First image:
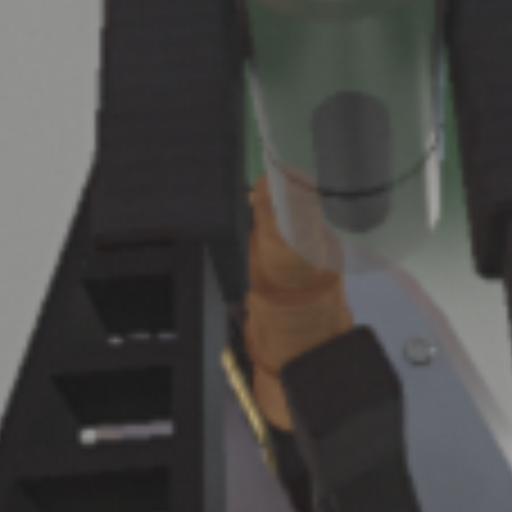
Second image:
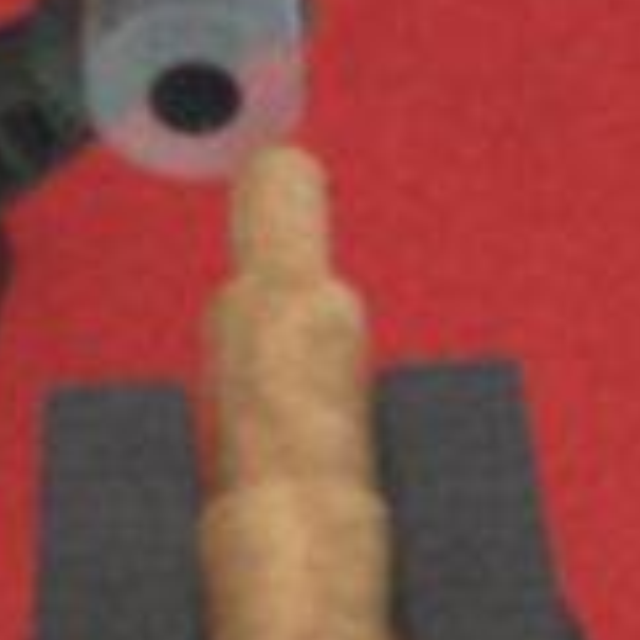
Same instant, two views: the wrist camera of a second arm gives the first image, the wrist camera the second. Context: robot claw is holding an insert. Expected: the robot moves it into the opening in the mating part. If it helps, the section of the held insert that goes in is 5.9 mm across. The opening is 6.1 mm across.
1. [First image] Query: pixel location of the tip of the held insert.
[285, 193]
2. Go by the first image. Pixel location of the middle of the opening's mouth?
[356, 200]
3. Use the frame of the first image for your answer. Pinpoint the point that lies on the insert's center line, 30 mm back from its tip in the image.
[300, 342]
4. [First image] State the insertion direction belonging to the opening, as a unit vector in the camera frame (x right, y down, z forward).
[-0.03, -0.58, -0.81]
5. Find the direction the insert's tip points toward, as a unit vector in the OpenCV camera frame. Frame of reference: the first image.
[0.00, -0.60, -0.80]
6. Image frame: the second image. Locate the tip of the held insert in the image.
[277, 178]
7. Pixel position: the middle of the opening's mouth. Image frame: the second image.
[194, 100]
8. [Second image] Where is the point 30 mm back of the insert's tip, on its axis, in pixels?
[297, 580]
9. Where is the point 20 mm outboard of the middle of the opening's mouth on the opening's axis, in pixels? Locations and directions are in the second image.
[201, 342]
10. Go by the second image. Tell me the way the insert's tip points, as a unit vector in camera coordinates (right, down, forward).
[-0.06, -0.86, 0.50]
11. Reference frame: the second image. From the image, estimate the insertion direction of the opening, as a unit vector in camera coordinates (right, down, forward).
[-0.07, -0.84, 0.53]
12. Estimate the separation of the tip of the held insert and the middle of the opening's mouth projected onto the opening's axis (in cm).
0.27 cm
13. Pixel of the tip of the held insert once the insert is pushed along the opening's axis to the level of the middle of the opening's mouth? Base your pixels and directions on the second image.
[275, 149]
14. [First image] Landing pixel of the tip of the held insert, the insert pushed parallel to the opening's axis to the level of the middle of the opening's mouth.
[283, 177]
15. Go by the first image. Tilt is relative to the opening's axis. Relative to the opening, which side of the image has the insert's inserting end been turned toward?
Right
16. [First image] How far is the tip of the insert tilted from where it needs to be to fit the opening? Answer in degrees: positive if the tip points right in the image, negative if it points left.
+2°
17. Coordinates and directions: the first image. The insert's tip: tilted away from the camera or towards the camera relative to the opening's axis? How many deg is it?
away, 1°
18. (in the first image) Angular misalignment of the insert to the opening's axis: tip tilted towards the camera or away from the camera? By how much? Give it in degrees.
away, 1°
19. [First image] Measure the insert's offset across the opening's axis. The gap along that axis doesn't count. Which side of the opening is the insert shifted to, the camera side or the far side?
The far side, 3.1 mm.
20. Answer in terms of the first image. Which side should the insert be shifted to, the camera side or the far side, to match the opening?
The camera side, 3.1 mm.
